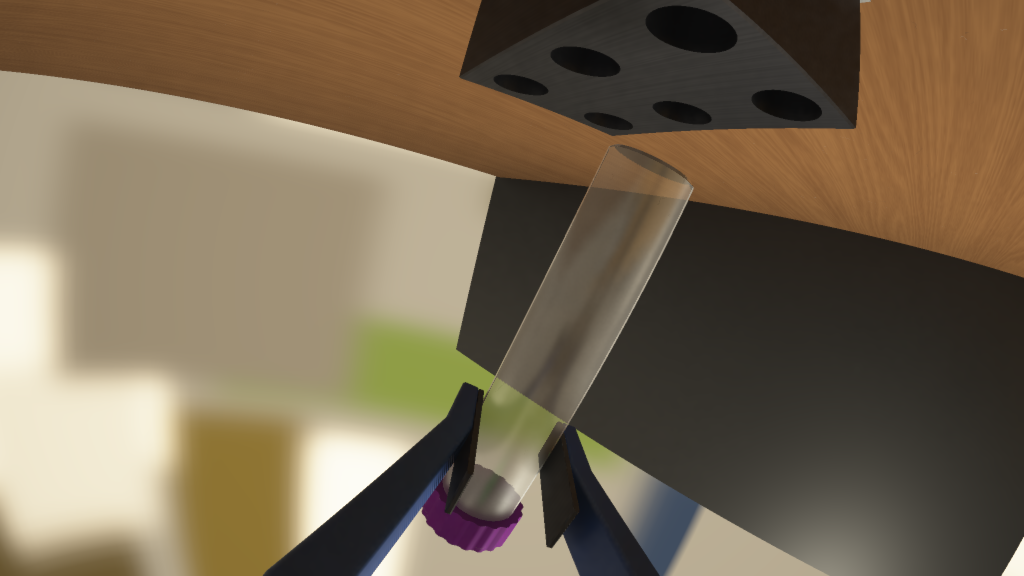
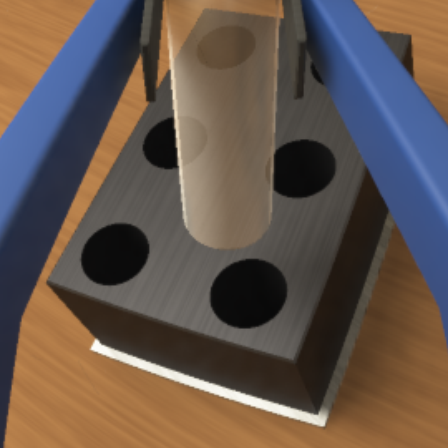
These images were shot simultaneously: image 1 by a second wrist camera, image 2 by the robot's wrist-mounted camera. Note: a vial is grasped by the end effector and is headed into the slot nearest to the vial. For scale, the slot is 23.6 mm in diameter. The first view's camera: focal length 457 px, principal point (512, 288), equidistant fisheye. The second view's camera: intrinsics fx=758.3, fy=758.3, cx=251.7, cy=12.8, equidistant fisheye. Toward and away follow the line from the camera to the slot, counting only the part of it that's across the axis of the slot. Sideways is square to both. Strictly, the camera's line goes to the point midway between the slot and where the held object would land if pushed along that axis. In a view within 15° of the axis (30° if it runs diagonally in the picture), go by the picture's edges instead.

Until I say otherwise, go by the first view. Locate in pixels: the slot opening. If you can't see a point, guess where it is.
(691, 30)

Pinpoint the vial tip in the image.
(652, 164)

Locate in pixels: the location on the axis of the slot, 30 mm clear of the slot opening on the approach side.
(671, 139)

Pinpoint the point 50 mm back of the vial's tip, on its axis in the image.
(561, 345)

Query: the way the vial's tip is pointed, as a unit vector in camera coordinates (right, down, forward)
[0.43, -0.88, -0.20]

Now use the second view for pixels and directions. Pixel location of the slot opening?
(248, 292)

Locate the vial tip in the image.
(227, 216)

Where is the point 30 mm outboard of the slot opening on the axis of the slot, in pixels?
(225, 244)

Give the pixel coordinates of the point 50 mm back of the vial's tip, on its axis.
(224, 74)

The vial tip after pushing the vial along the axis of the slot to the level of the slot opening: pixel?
(254, 278)

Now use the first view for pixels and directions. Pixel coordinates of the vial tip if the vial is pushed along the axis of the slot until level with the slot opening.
(677, 34)

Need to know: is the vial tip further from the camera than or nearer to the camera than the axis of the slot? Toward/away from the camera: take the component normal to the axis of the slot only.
further

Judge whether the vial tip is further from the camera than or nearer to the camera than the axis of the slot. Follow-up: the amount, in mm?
further, 4 mm

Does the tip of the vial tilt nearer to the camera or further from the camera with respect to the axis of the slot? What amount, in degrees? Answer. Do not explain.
nearer, 1°

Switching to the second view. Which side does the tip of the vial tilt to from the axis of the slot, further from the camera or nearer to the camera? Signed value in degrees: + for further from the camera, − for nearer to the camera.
-1
